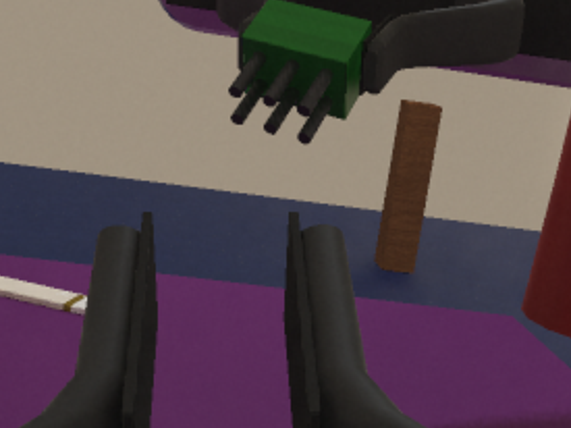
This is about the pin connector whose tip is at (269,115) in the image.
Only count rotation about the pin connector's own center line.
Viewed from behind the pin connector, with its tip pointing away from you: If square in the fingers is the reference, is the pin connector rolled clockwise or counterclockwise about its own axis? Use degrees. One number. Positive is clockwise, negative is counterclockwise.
-4.0
